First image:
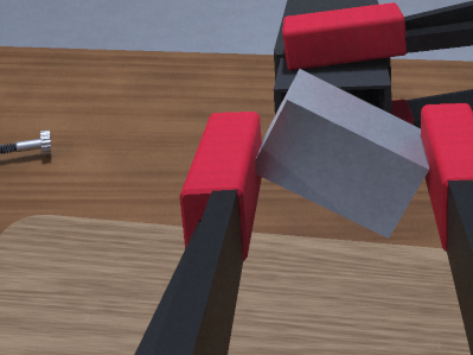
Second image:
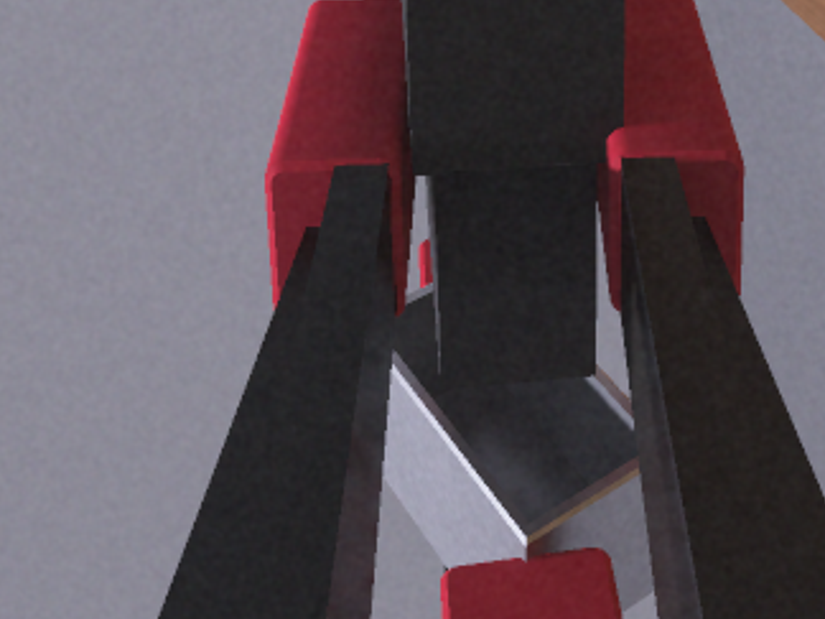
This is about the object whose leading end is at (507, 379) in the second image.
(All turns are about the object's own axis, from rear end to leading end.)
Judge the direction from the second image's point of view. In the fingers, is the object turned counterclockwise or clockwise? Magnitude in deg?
Counterclockwise, 28°
